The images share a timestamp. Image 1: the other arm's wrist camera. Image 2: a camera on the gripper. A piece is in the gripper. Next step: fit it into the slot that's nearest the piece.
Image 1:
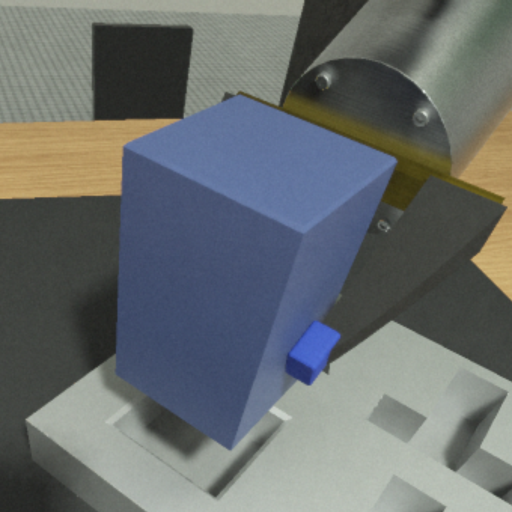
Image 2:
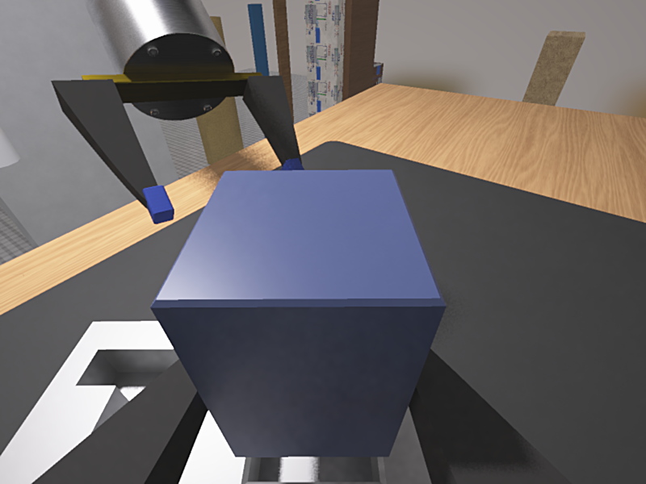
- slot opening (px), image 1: (201, 419)

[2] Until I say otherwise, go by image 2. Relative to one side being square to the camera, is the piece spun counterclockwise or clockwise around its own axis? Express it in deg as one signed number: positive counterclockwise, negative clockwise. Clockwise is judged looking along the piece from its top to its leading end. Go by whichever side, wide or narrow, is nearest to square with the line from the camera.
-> -5
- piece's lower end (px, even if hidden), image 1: (212, 375)
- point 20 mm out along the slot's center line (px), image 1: (209, 385)
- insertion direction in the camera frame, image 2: [0.01, 0.77, 0.64]
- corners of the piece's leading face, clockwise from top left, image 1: (119, 376), (198, 314), (300, 374), (229, 449)
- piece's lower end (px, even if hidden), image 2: (313, 382)
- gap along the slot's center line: 25 mm

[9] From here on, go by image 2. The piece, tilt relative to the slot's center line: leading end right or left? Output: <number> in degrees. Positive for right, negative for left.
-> 0

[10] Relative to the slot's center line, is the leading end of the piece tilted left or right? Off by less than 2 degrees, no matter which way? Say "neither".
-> neither
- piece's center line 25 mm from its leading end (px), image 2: (311, 346)
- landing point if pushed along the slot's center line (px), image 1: (201, 419)
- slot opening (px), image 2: (315, 409)

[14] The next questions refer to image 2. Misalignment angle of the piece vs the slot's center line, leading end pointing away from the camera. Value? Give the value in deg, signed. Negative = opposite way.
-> 0
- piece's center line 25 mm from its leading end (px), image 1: (225, 321)
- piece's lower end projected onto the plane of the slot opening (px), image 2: (315, 409)
